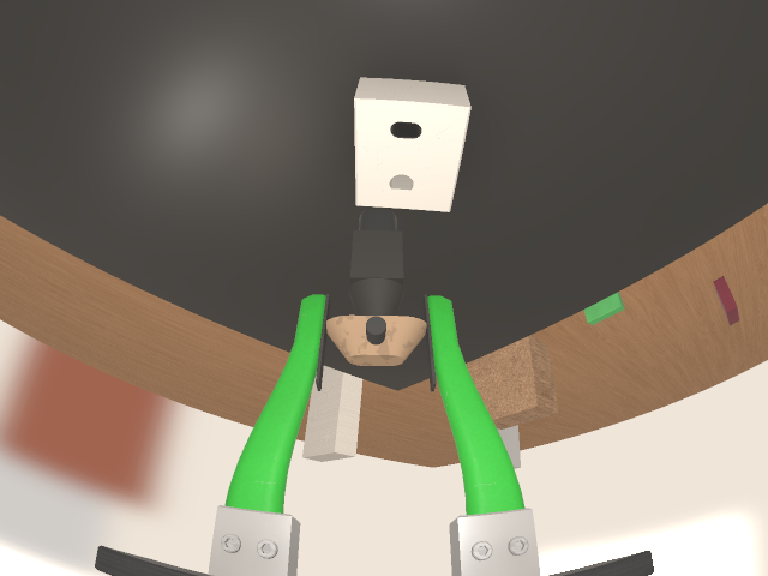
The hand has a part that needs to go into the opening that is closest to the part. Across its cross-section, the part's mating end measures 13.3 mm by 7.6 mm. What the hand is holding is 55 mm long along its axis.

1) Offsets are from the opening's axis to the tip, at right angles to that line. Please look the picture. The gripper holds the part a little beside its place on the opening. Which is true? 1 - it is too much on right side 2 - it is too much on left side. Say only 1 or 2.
2
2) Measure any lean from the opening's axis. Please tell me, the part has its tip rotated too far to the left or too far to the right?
Too far to the left.
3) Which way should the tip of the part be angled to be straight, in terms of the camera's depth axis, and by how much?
Away from the camera, 4.5°
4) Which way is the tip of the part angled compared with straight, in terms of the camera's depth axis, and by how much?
Toward the camera, 4.5°
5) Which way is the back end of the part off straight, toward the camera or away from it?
Away from the camera, by 4.5°.
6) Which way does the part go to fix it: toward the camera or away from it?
Toward the camera, 5.5 mm.
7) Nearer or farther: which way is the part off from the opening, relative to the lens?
Farther
